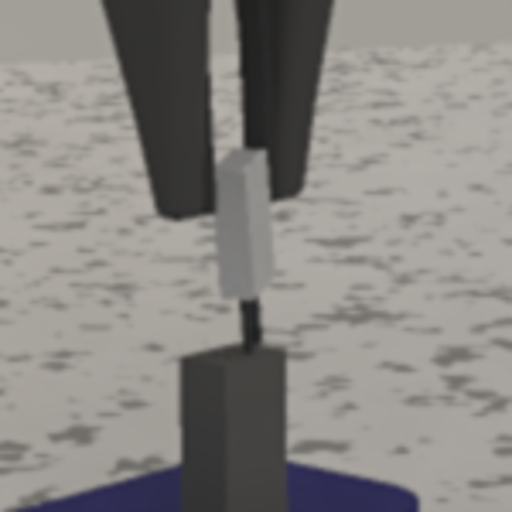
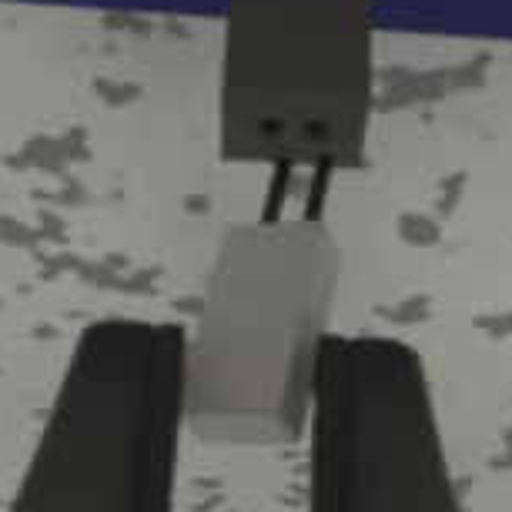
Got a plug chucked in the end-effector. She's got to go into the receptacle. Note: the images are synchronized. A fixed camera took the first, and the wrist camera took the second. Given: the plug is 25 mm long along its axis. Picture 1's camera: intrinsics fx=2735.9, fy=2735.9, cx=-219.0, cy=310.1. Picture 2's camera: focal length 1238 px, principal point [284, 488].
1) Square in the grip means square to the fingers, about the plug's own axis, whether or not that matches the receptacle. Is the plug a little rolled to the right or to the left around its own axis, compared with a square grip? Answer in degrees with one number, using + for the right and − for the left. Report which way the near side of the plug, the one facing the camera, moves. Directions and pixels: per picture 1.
23

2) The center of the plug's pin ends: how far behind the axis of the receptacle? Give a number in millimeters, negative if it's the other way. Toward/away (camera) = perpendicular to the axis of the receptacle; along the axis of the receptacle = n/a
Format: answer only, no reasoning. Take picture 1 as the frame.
-0.8

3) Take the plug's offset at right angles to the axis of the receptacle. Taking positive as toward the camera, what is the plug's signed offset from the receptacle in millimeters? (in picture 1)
+0.8 mm

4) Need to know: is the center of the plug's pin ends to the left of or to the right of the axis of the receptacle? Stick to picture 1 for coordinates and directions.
Right

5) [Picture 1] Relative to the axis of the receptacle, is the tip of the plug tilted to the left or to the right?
Right

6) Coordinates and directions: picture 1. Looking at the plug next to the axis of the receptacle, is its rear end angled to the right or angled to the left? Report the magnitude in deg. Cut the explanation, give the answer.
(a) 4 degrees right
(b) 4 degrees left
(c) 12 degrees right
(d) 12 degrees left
b

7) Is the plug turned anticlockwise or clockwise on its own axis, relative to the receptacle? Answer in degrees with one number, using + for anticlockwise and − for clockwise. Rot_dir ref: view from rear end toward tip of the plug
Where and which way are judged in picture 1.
23

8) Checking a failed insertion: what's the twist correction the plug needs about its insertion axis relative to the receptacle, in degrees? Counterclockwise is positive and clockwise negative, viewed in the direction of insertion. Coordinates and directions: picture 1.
-23°

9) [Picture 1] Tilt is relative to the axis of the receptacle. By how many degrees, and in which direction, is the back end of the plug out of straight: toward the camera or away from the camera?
9°, toward the camera

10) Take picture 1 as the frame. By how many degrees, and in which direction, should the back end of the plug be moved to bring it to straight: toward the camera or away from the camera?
9°, away from the camera

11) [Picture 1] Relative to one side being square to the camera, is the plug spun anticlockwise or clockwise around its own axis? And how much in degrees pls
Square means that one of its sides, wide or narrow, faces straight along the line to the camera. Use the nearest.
Can't tell exactly from this view: probably between 29 degrees clockwise and 11 degrees anticlockwise. A closer look or another angle would help.
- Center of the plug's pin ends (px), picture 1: [253, 347]
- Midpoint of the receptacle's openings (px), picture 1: [232, 353]
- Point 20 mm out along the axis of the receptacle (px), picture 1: [230, 195]
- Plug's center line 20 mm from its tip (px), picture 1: [240, 195]
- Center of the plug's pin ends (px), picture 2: [305, 161]
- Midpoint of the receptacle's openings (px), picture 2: [293, 129]
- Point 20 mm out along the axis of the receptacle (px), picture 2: [282, 339]
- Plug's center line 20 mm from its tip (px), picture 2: [251, 373]
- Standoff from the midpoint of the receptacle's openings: 1.0 mm
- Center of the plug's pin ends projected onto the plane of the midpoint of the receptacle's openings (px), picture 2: [305, 152]
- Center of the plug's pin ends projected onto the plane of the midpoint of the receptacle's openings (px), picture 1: [253, 354]

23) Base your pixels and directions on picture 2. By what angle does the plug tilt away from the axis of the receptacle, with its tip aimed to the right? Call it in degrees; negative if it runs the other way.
9

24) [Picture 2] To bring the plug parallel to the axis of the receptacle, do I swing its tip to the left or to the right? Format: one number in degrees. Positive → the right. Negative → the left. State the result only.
-9
